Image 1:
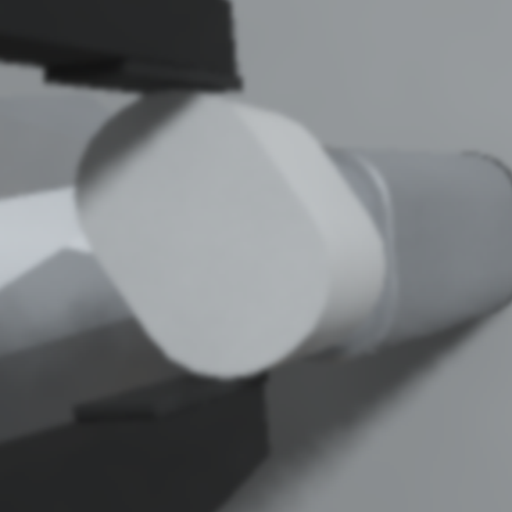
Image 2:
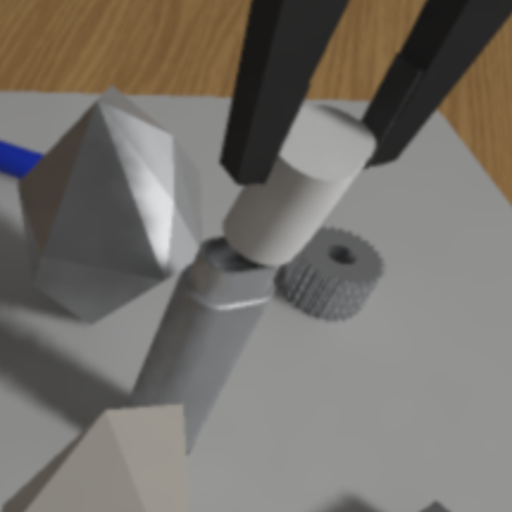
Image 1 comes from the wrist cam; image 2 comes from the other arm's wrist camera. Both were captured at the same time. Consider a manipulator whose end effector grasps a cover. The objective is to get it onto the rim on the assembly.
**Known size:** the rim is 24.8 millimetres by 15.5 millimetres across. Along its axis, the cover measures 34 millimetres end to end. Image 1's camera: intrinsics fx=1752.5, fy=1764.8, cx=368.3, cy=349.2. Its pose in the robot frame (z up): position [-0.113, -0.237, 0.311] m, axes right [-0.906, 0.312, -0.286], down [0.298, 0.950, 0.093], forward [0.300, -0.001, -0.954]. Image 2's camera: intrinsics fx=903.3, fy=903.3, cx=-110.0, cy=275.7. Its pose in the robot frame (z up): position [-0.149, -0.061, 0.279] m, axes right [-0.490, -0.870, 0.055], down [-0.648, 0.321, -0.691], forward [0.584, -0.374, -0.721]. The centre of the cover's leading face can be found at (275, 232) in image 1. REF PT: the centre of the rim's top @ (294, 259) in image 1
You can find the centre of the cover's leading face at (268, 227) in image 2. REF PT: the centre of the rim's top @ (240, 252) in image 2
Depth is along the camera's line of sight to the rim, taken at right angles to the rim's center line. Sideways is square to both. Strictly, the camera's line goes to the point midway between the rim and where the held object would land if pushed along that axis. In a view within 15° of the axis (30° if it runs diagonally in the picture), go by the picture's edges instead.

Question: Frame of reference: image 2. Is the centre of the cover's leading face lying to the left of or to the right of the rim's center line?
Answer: right
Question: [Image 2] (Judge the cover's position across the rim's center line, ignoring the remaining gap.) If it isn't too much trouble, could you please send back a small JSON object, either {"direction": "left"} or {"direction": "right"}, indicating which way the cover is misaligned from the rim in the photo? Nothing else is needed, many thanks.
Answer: {"direction": "right"}
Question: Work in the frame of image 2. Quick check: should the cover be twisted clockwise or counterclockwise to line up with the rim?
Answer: clockwise
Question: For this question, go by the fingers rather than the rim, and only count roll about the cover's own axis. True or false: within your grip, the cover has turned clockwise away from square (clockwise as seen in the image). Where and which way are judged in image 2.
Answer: False
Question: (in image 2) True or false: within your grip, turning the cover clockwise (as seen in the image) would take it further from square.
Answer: False
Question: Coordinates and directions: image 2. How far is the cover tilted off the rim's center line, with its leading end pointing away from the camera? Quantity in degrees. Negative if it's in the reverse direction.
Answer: 4
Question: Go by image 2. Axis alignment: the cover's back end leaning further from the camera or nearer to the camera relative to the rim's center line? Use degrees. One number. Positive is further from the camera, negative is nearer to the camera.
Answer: -4
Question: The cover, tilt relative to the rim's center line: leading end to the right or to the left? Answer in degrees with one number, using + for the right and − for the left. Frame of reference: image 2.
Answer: -5
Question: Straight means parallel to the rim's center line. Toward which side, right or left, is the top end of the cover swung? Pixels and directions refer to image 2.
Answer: right
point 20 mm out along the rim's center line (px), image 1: (239, 266)
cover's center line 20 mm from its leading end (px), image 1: (233, 233)
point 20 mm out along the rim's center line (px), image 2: (265, 201)
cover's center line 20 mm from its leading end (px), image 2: (300, 178)
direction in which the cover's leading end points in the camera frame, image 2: [-0.10, 0.61, 0.79]
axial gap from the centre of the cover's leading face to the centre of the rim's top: 11.0 mm
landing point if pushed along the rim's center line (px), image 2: (254, 255)
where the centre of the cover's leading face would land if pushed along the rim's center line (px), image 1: (304, 230)
